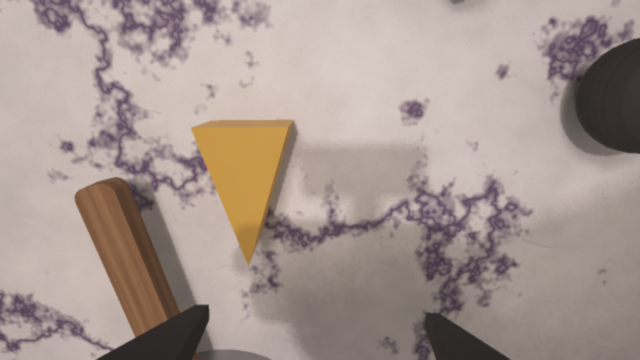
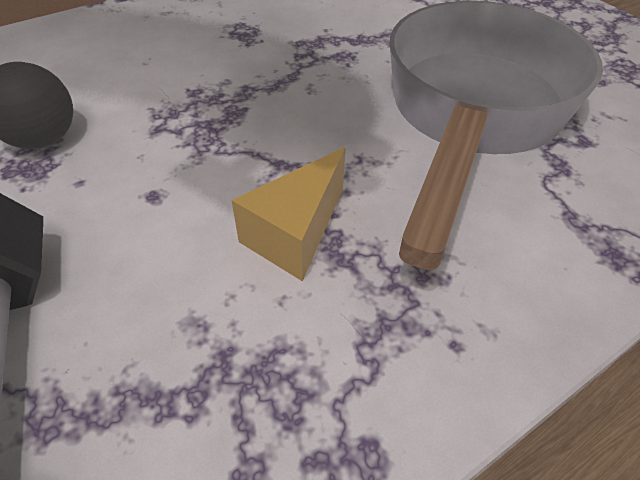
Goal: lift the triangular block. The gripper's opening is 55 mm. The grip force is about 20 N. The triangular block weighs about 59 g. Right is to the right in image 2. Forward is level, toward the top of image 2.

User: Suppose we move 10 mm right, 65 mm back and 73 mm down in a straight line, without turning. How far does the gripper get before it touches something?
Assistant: All the way
